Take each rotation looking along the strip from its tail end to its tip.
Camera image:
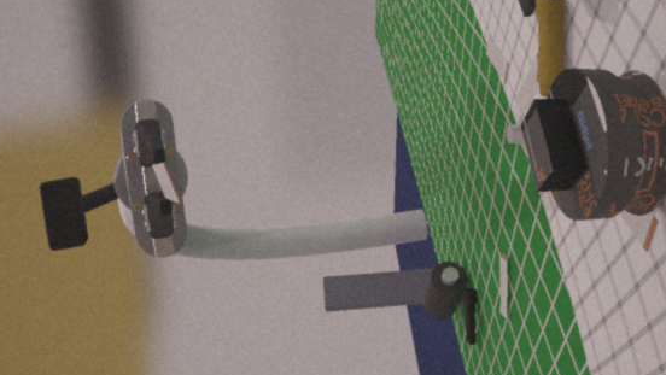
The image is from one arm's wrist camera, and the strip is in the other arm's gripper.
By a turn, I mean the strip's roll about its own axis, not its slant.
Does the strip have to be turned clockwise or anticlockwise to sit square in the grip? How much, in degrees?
15 degrees anticlockwise
